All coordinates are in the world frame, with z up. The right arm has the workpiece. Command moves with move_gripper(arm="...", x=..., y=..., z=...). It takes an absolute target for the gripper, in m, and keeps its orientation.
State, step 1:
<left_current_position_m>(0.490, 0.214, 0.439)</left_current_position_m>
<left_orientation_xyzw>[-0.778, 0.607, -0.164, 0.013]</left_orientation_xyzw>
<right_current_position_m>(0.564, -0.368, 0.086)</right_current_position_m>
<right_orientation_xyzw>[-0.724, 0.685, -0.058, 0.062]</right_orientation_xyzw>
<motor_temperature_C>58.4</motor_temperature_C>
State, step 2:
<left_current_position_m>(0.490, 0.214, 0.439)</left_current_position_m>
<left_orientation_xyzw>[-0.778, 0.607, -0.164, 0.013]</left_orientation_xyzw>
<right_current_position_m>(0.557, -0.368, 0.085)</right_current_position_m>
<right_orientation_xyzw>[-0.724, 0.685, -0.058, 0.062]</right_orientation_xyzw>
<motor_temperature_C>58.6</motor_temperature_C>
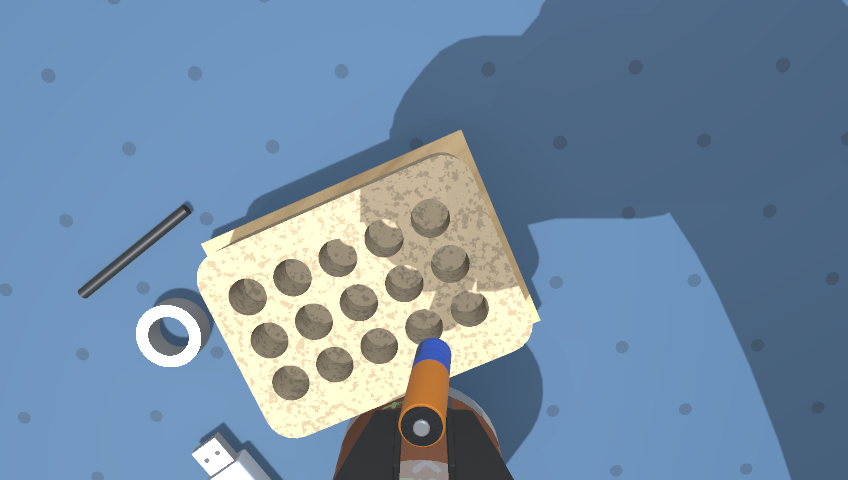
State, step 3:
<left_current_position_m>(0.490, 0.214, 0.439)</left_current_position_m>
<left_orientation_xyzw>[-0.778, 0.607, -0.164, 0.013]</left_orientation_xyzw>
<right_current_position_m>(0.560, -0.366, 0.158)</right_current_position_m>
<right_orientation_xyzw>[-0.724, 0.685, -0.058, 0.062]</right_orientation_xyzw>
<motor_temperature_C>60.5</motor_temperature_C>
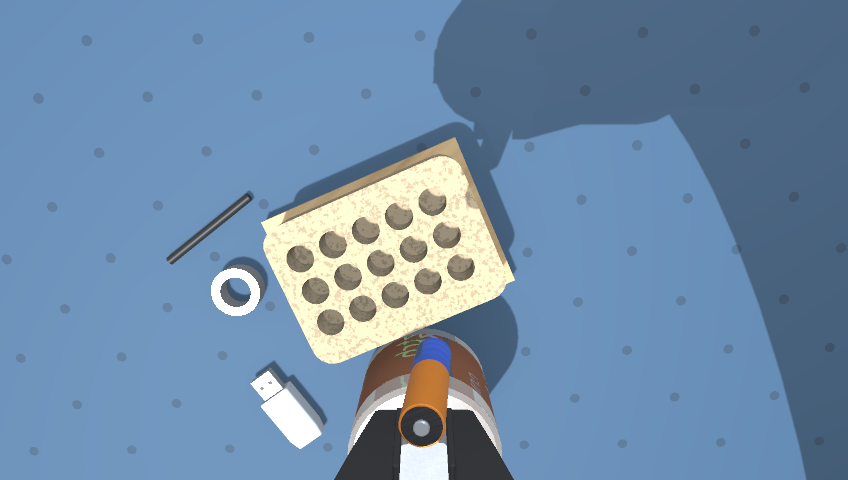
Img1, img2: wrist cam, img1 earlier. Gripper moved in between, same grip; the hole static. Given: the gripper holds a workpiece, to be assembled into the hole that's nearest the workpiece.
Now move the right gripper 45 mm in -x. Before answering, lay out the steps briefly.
Now at (0.560, -0.366, 0.158)
Move by (-0.045, 0.000, 0.000)
x: 0.560 - 0.045 = 0.515
y: -0.366 + 0.000 = -0.366
z: 0.158 + 0.000 = 0.158
=> move_gripper(arm="right", x=0.515, y=-0.366, z=0.158)

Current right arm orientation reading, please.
[-0.724, 0.685, -0.058, 0.062]

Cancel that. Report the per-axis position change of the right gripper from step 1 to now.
(-0.004, 0.002, 0.072)
